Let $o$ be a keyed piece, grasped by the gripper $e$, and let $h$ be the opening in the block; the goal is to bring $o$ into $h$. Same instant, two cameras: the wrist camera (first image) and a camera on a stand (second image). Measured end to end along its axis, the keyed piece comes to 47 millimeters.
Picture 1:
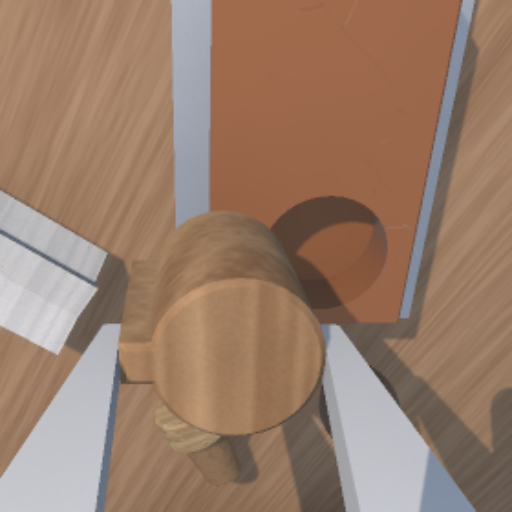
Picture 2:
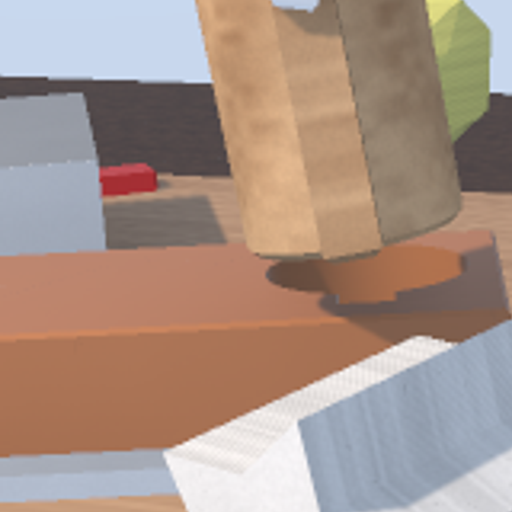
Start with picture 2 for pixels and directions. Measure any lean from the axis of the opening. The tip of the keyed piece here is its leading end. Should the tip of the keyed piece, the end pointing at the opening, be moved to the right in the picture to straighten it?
No
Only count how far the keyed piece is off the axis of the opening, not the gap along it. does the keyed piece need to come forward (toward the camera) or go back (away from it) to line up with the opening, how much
back, 27.3 mm
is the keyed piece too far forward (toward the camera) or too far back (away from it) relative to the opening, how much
too far forward, 27.3 mm
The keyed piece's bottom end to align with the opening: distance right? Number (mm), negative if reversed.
1.4
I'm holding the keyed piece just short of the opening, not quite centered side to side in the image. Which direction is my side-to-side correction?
Rightward.
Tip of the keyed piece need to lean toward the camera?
No
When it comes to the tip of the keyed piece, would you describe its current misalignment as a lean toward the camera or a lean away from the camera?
Toward
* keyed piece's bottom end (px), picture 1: [221, 274]
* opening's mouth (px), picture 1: [324, 255]
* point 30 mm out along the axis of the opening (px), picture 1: [345, 315]
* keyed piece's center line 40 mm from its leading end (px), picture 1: [234, 347]
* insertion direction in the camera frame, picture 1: [0.00, -0.54, 0.84]
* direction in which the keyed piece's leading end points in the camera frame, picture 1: [-0.04, -0.42, 0.91]
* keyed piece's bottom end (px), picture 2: [356, 232]
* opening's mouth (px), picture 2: [367, 268]
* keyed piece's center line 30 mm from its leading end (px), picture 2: [316, 29]
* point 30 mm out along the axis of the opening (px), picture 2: [356, 80]
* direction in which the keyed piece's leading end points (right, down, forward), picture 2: [0.19, 0.93, 0.31]
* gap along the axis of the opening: 12.1 mm
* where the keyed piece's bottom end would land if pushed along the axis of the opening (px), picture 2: [361, 312]
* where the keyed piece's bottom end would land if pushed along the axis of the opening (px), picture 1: [219, 252]
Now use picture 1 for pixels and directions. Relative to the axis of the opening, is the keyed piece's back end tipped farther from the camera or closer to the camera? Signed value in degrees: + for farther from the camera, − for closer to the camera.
-7
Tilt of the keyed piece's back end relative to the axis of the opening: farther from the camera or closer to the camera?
closer
